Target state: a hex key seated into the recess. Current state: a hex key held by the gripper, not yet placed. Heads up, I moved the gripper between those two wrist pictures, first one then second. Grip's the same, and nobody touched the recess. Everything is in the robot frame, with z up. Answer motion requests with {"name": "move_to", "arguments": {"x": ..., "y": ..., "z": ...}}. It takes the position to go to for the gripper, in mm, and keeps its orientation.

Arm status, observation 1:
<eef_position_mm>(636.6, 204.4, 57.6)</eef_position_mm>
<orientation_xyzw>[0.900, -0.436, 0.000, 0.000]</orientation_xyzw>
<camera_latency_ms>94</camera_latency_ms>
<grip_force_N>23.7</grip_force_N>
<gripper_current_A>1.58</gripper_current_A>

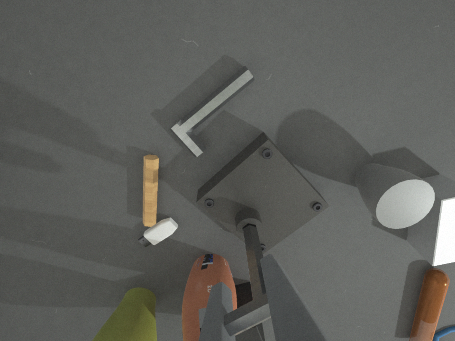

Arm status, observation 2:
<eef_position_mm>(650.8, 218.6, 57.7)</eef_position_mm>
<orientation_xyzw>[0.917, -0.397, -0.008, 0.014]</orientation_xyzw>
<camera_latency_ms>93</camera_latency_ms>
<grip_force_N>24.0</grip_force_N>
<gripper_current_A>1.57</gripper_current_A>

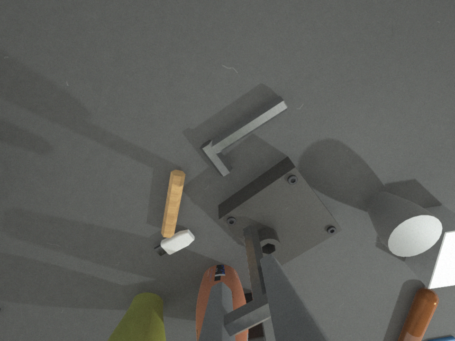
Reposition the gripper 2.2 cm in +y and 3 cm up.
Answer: {"name": "move_to", "arguments": {"x": 650.8, "y": 240.6, "z": 87.7}}
